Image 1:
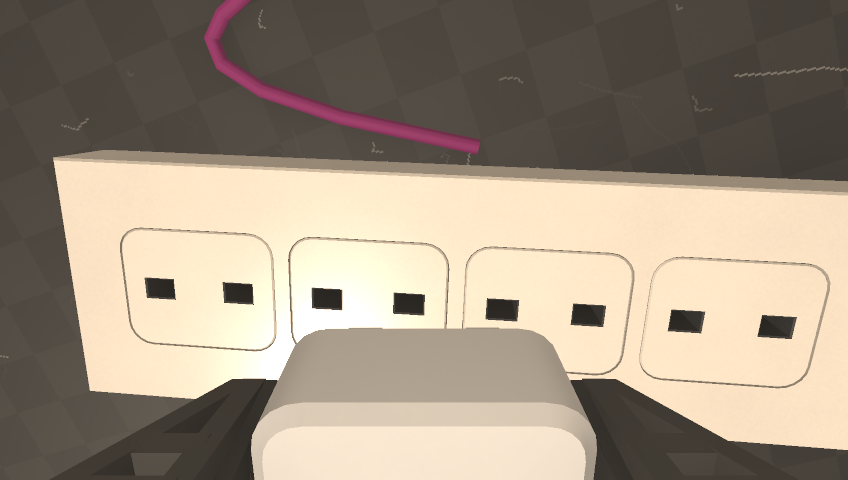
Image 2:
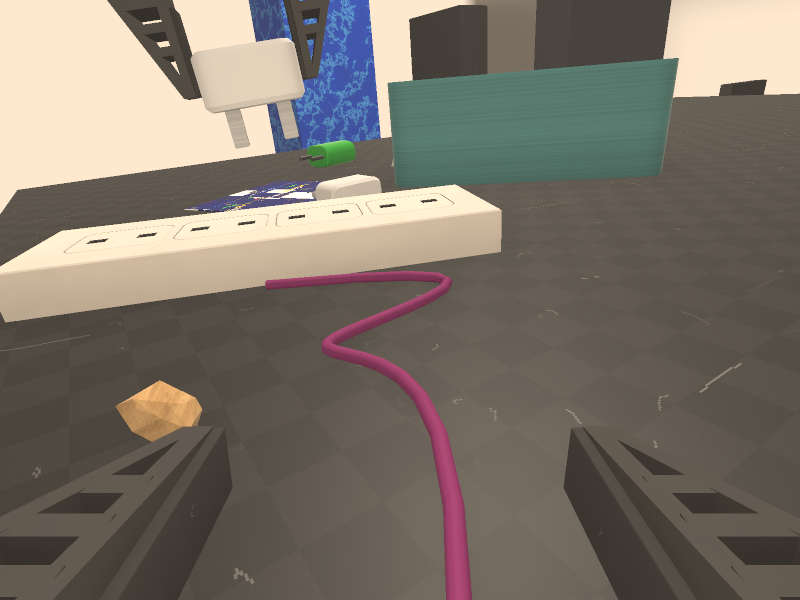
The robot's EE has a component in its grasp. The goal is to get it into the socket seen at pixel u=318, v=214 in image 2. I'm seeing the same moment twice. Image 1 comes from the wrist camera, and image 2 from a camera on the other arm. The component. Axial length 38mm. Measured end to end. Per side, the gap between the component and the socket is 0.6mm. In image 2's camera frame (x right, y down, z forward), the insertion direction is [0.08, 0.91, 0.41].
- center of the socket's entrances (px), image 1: (367, 301)
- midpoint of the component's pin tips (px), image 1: (423, 335)
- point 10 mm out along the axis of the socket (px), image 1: (360, 316)
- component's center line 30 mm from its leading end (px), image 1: (423, 442)
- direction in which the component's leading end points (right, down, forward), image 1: [0.00, -0.31, 0.95]
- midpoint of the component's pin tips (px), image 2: (267, 142)
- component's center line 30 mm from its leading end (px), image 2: (248, 69)
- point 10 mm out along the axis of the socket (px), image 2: (315, 194)
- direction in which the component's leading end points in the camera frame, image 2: [0.17, 0.91, 0.39]
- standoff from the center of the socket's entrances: 37 mm
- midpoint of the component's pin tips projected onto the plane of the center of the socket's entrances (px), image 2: (282, 223)
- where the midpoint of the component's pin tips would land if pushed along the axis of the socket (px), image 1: (436, 272)
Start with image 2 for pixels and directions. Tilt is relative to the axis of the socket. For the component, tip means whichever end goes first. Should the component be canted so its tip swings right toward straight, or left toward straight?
Left
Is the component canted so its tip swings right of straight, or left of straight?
Right
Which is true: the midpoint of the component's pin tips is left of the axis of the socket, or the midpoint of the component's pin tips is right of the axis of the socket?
left
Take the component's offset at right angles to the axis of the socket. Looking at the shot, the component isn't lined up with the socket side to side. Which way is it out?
Left
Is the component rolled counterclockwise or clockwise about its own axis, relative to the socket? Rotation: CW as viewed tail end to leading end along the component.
counterclockwise
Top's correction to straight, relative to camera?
2° toward the camera.
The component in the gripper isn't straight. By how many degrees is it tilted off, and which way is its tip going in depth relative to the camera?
2°, tip toward the camera
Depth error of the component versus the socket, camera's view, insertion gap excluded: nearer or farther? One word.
nearer
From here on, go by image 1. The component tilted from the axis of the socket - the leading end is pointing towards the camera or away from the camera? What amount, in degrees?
towards, 1 degree
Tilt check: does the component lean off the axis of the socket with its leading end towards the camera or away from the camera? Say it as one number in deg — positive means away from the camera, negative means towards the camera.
-1
